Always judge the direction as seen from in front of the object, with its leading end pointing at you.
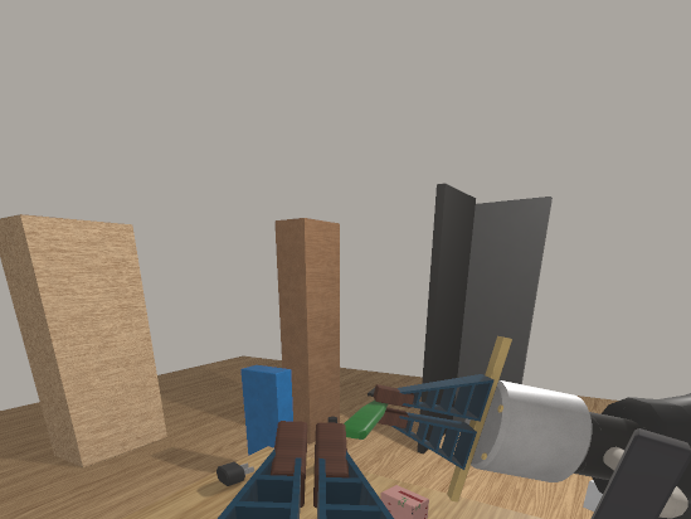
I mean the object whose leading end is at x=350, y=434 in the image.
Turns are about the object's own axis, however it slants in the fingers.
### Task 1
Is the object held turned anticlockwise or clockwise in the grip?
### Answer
Anticlockwise

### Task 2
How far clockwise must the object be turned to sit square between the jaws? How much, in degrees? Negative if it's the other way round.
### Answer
+6.6
